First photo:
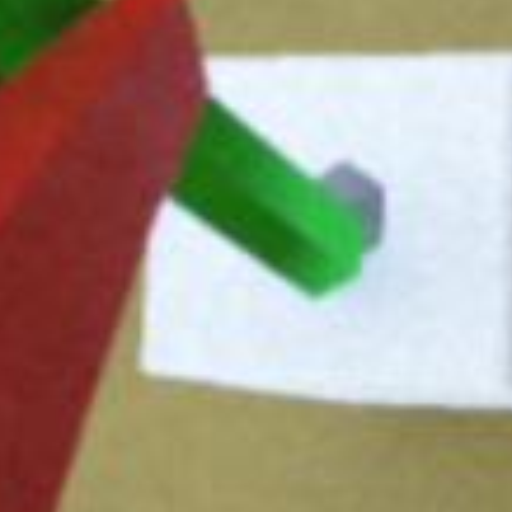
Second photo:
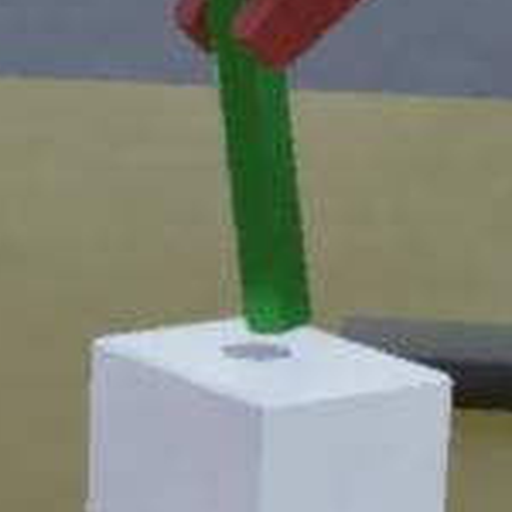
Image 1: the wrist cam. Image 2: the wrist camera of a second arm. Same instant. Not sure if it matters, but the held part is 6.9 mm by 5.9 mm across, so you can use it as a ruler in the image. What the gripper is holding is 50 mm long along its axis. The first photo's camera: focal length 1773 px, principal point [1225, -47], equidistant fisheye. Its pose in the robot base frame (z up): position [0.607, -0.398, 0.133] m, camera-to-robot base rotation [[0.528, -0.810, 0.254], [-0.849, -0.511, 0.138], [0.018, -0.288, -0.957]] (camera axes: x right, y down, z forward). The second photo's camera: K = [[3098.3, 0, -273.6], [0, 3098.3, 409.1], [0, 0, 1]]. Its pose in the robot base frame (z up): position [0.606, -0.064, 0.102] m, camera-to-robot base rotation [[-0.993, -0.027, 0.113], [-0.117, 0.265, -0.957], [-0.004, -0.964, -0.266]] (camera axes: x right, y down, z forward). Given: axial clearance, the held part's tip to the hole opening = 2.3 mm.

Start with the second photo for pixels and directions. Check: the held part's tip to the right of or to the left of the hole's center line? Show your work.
Tip at [278, 324], hole at [256, 351]
Gap along the axis ≈ 2.3 mm
Pushed straight in, it lands at [277, 348]
Its miss has a component of 21.2 px to the right
Scale that way ≈ 10.94 px/mm
Offset = 21.2 / 10.94 = 1.9 mm
=> right
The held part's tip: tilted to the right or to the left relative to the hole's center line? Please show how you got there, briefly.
Tip at [278, 324]
20 mm back along its center line: [255, 117]
If it were straight, that would be at [288, 111]
The difference has a component of 32.4 px to the left
At about 11.17 px/mm, that's 32.4 / 11.17 = 2.9 mm
Its rear end leans asin(2.9 / 20) = 8° that way, so its tip points to the right
=> right
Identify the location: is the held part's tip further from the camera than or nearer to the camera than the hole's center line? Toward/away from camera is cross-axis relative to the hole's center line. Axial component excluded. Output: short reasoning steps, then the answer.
The second photo: tip at [278, 324], hole at [256, 351]
The first photo: tip at [324, 249], hole at [341, 214]
Let g be the gap along the axis, d the offset away from the second photo's camera, and s the offset to the right in the second photo
s ≈ 1.9 mm
In the second photo it looks 2.6 mm out along the axis: 0.97 g + 0.25 d = 2.6
In the first photo it looks 0.4 mm out along the axis: 0.48 g - 0.82 d + 0.32 s = 0.4
Solving: g = 2.3 mm, d = 1.6 mm
=> further
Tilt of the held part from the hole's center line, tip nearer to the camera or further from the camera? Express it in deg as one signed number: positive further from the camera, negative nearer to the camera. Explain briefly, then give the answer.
If it were straight, the held part would be seen about 76° from end-on
It's seen about 70° from end-on
Its rear end leans 76 - 70 = 6° nearer to the camera, so its tip points further from the camera
=> 6
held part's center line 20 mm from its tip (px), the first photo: [164, 127]
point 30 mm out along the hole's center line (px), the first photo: [74, 114]
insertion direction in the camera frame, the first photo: [-0.02, 0.29, 0.96]
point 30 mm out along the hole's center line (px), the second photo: [269, 28]
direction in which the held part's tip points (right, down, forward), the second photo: [0.17, 0.93, 0.34]
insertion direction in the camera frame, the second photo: [0.00, 0.96, 0.27]
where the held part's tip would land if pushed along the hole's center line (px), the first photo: [340, 254]
